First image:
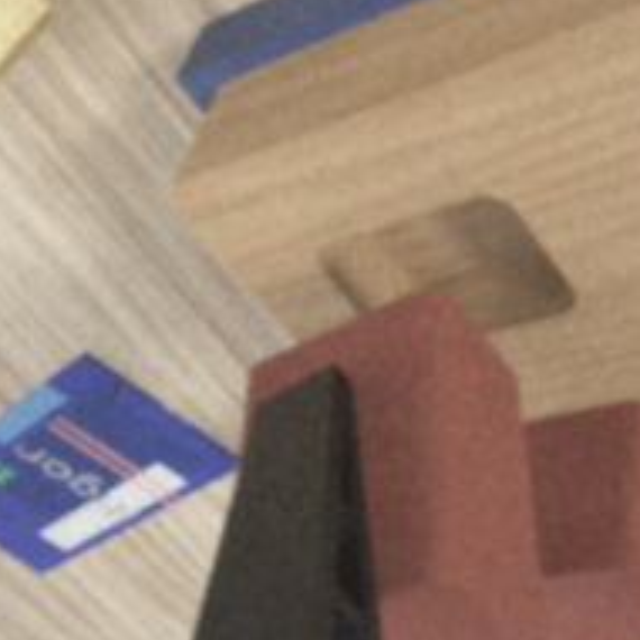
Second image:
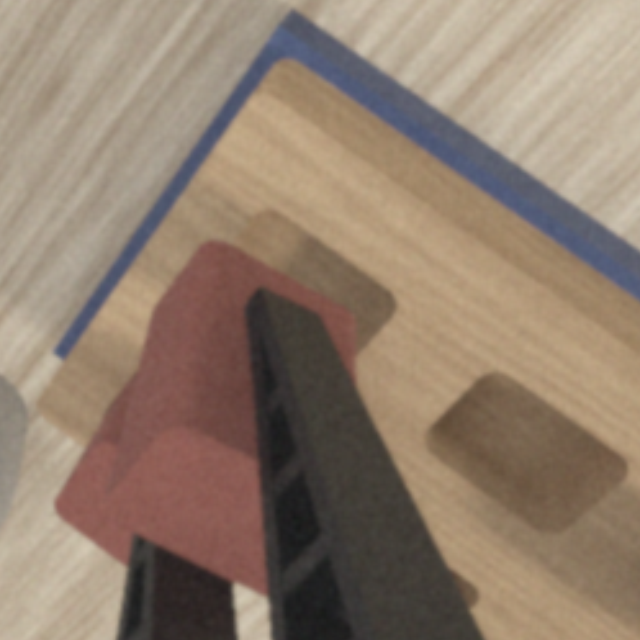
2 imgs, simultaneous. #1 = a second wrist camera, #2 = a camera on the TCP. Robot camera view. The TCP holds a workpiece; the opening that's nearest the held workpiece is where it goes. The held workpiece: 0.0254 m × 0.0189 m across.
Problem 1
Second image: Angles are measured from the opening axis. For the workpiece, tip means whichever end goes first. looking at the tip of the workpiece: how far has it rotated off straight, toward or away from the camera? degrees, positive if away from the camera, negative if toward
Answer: -6°
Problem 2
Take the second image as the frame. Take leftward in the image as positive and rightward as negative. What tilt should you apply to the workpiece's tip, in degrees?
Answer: -11°
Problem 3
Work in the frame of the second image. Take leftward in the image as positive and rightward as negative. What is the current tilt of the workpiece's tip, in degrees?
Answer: 11°
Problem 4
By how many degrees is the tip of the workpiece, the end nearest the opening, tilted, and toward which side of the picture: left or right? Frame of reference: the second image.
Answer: 11° to the left
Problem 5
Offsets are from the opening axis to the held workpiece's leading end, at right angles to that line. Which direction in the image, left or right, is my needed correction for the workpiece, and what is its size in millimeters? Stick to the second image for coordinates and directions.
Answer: Right, 5.2 mm
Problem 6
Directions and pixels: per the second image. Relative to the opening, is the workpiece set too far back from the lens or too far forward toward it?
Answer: Too far forward toward the lens, 1.3 mm.
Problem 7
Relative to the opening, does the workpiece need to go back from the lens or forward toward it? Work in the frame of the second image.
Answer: Back from the lens, 1.3 mm.
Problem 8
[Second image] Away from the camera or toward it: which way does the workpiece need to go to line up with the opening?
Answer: away
